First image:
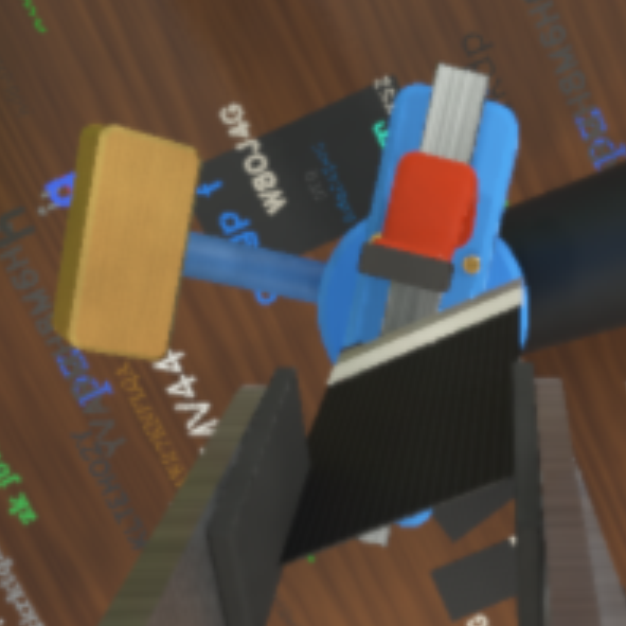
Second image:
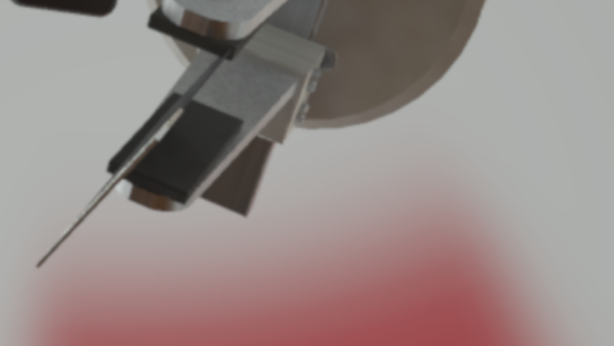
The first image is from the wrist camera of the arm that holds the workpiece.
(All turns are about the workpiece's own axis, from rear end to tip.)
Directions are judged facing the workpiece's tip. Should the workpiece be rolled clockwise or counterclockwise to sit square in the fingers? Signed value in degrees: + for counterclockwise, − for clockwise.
23
